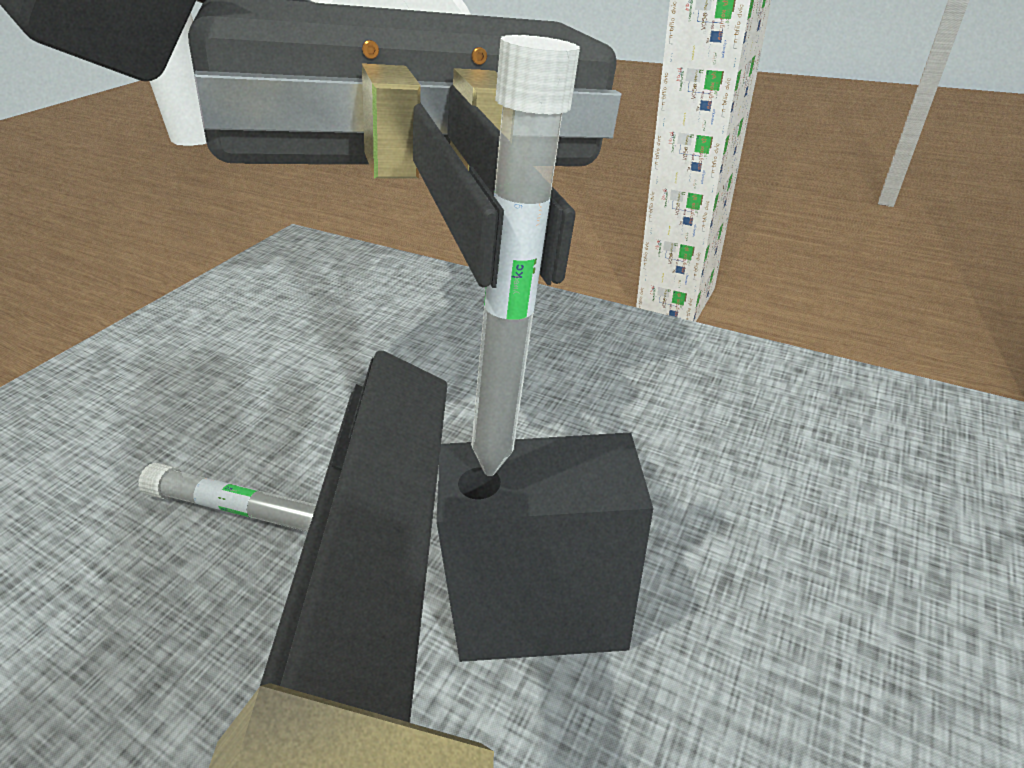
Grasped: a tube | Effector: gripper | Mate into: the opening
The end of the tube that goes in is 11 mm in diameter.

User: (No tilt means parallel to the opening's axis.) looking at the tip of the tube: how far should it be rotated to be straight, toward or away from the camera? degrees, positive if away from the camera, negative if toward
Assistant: +2°
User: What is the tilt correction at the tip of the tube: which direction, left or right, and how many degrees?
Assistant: Right, 8°
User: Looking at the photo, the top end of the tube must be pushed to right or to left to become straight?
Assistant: left
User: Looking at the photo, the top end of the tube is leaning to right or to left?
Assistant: right
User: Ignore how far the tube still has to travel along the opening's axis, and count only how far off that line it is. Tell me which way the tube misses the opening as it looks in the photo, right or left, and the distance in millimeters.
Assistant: Right, 3 millimeters
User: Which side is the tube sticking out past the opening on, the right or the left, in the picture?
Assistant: right
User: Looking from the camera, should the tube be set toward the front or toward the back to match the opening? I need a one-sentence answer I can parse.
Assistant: It should be set toward the back.
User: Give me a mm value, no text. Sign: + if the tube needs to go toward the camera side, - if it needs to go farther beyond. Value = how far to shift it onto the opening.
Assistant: -1
